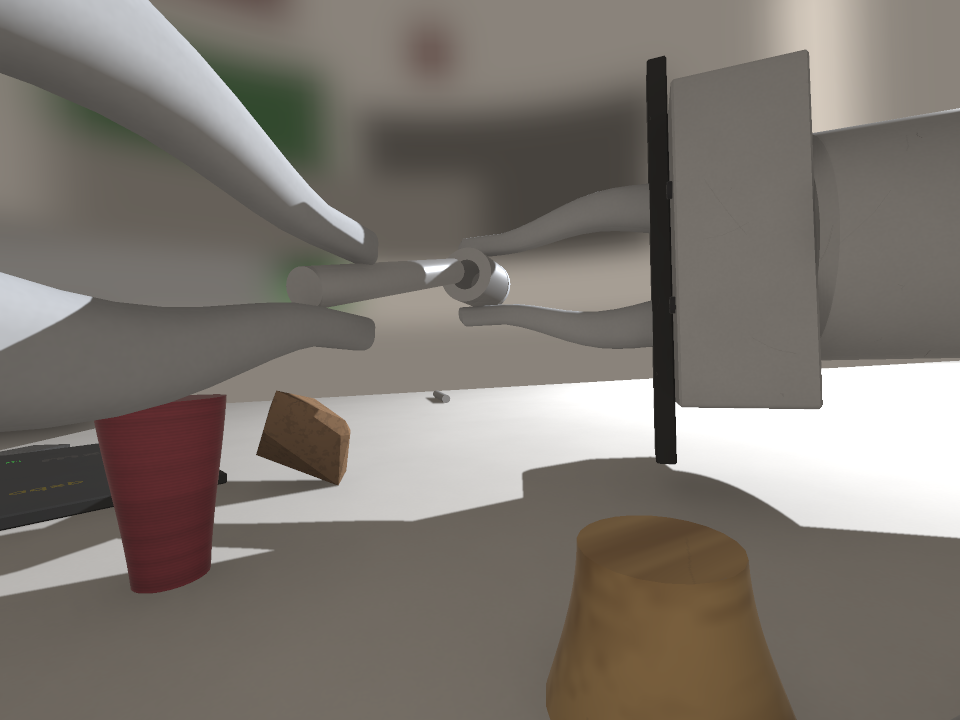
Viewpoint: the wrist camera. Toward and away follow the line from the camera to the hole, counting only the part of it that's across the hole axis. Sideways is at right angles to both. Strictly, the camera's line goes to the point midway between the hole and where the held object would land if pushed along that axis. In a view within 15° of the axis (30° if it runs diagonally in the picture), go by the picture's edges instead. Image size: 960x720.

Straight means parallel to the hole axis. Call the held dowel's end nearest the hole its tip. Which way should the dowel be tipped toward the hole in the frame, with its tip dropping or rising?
dropping

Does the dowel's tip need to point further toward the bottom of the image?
Yes

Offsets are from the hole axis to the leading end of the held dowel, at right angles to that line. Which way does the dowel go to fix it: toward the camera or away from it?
Away from the camera, 1.5 mm.

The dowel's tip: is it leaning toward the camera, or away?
away

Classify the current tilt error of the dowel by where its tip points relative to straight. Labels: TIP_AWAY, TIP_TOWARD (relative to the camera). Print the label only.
TIP_AWAY
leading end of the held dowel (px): (452, 271)
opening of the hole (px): (465, 274)
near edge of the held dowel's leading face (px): (463, 276)
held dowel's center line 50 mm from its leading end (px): (368, 281)
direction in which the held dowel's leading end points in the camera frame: [0.33, -0.23, 0.91]
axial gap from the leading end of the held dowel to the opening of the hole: 12.9 mm
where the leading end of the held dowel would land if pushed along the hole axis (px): (467, 278)
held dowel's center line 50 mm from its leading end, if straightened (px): (361, 223)
